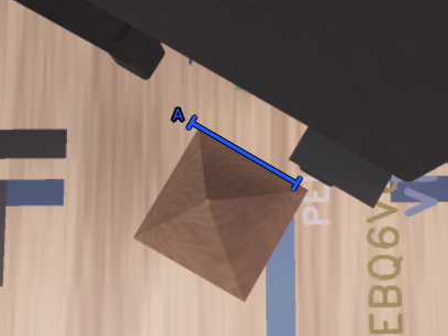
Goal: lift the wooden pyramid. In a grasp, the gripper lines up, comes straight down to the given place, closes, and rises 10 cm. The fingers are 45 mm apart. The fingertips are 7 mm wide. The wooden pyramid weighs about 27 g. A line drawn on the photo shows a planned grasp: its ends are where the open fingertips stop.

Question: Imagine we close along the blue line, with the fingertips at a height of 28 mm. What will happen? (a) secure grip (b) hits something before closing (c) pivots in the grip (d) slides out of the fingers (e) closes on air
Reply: e
